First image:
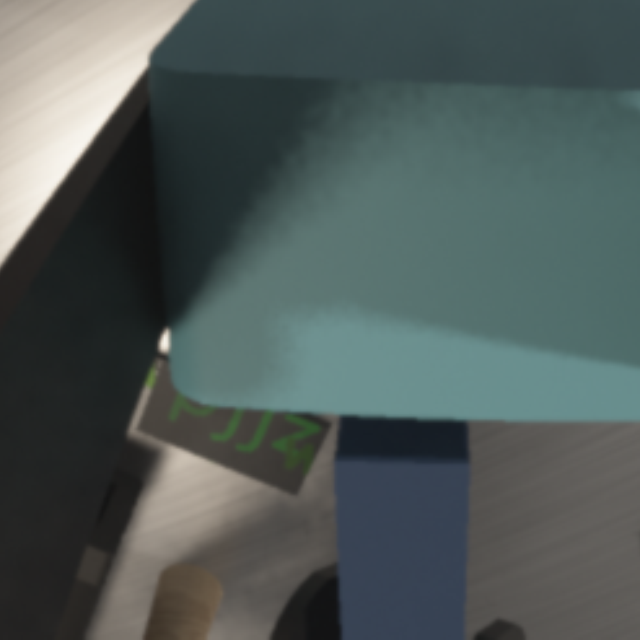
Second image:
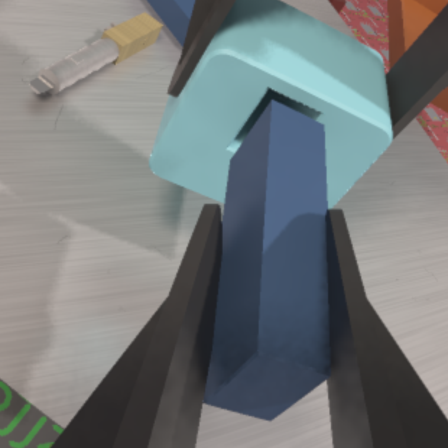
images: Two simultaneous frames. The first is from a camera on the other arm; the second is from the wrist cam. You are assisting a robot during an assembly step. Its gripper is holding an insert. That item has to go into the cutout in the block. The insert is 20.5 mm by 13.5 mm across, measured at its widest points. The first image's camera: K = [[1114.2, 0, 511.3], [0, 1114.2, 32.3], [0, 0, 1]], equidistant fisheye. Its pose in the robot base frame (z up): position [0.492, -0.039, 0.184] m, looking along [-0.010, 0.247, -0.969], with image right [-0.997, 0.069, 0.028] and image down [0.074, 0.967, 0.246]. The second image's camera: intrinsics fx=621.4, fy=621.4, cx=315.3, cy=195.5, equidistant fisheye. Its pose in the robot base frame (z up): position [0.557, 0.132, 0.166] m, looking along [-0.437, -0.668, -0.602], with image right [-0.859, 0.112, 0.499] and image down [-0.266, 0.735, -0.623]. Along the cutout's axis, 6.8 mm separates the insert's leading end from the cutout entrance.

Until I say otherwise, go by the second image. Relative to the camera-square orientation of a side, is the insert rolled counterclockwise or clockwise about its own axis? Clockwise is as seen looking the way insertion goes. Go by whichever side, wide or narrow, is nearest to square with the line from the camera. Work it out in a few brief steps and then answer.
Across its leading end, its midline runs from (251, 130) to (299, 152)
Square to the camera, that would run from (248, 140) to (303, 143)
So it's rolled about 27° clockwise
Answer: clockwise

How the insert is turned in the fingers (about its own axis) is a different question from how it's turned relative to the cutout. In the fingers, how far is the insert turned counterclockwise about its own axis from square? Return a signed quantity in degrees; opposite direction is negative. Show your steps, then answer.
Across its leading end, its midline runs from (251, 130) to (299, 152)
Square in the fingers, that would run from (248, 140) to (303, 142)
So it's rolled about 28° clockwise
Answer: -28

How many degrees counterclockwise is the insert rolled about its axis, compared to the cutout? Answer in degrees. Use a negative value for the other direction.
-1

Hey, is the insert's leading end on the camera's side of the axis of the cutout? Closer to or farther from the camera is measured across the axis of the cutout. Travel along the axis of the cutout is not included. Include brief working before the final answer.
The second image: leading end at (276, 141), cutout at (273, 131)
The first image: leading end at (404, 404), cutout at (410, 337)
Let g be the gap along the axis, d the offset away from the second image's camera, and s the offset to the right in the second image
s ≈ 0.8 mm
In the second image it looks 2.2 mm out along the axis: 0.65 g + 0.76 d = 2.2
In the first image it looks 7.3 mm out along the axis: 0.85 g - 0.48 d + 0.23 s = 7.3
Solving: g = 6.7 mm, d = -2.9 mm
Answer: yes

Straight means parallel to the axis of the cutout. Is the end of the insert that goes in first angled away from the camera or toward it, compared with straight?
away

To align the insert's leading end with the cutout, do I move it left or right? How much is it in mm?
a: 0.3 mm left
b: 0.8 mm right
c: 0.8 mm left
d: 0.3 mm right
c

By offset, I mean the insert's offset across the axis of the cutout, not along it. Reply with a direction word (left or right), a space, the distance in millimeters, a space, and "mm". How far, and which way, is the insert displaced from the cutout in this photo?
right 0.8 mm

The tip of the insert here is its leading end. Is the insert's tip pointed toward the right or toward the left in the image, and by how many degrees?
Toward the left, 2°

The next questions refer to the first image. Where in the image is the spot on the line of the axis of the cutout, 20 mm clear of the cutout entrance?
(408, 481)

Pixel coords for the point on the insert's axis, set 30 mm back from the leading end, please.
(404, 605)

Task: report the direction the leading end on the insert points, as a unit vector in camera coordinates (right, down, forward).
[0.04, -0.97, -0.24]

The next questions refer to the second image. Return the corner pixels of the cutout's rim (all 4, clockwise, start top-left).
(268, 89), (321, 114), (278, 169), (228, 148)

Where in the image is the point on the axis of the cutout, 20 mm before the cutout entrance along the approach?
(267, 190)

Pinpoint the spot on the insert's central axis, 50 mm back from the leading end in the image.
(267, 323)

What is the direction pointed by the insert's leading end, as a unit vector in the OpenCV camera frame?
[-0.02, -0.70, 0.72]

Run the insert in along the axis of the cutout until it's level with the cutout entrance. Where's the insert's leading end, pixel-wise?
(277, 123)

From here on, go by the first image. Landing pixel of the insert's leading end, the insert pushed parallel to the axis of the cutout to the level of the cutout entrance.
(404, 351)

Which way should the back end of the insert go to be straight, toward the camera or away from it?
Away from the camera, by 2°.
